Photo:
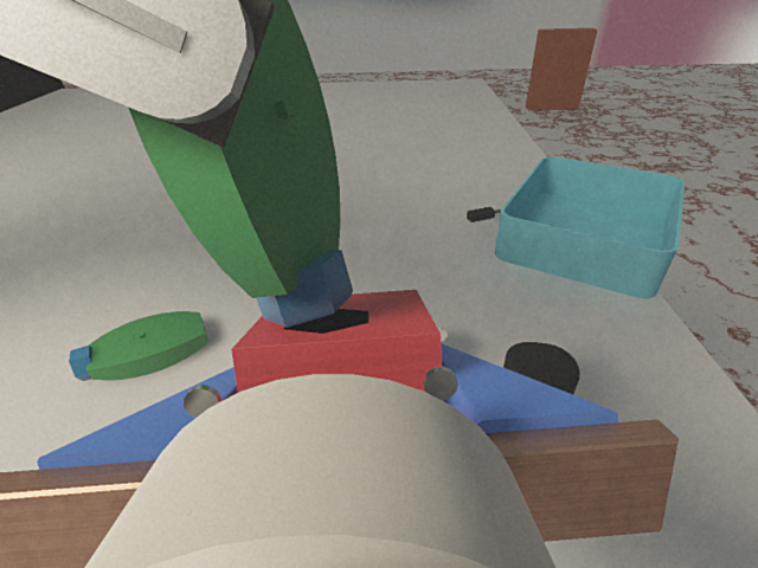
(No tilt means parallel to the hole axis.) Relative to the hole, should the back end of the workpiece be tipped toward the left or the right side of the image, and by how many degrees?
Toward the right side, 11 degrees
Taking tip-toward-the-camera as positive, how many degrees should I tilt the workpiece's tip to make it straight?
5 degrees
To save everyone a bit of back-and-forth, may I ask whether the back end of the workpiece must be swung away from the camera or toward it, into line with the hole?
Away
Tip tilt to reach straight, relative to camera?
5° toward the camera.
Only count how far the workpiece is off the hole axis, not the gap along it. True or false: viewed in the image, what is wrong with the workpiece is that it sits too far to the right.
False
